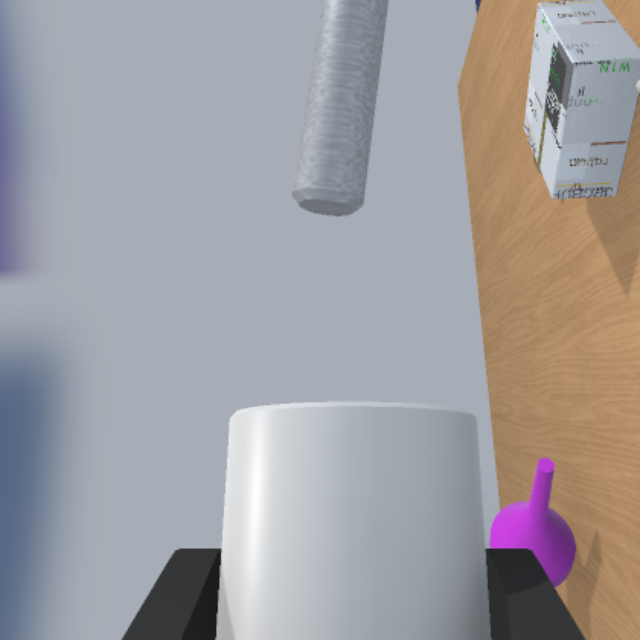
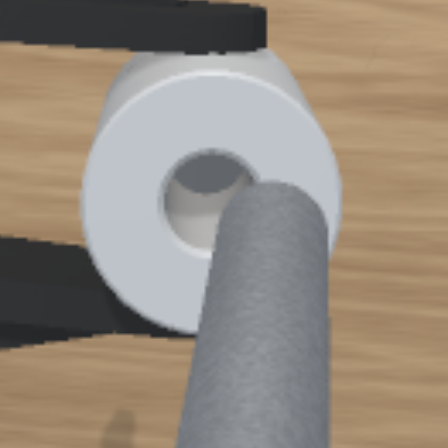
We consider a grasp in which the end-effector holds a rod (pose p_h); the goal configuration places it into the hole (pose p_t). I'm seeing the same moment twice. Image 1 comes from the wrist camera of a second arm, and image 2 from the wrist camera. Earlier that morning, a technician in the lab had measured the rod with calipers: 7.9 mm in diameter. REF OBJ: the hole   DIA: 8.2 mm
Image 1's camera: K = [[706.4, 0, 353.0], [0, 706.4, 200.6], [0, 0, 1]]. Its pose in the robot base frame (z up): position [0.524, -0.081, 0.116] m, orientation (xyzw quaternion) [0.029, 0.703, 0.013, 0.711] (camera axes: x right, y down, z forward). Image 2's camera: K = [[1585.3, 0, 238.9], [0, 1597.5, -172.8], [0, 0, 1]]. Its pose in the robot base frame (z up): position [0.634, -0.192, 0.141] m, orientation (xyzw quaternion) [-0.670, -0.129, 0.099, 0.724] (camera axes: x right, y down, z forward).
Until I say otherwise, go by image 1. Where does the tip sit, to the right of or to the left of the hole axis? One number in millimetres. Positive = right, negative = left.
-3

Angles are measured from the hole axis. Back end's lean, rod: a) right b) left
a

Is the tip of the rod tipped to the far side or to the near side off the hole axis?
Far side

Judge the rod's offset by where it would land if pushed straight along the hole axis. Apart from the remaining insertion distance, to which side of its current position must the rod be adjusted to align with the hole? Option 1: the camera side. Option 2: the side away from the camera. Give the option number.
1

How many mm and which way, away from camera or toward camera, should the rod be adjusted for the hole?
4 mm toward the camera.
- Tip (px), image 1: [326, 207]
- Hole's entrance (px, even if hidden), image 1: [353, 415]
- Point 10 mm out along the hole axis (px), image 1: [353, 308]
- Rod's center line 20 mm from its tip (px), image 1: [349, 45]
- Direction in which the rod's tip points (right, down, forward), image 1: [-0.12, 0.95, -0.29]
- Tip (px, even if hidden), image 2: [273, 231]
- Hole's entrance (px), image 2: [211, 203]
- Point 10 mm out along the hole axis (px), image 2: [214, 231]
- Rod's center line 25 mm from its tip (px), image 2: [258, 391]
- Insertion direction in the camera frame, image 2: [-0.04, 0.02, 1.00]
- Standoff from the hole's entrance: 22 mm
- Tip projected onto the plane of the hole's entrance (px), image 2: [257, 169]
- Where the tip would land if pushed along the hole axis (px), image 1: [323, 418]

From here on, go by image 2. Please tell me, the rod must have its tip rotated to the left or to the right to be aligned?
To the left.

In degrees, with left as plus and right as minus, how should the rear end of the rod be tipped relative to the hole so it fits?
-5°
